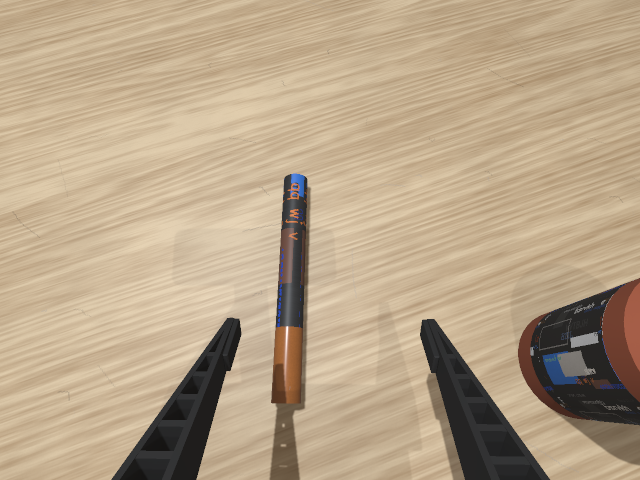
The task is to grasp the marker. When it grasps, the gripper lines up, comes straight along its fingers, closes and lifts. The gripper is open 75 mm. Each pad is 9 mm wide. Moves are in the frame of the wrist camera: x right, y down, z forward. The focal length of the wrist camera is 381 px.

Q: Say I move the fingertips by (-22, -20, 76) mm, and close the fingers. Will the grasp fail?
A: No
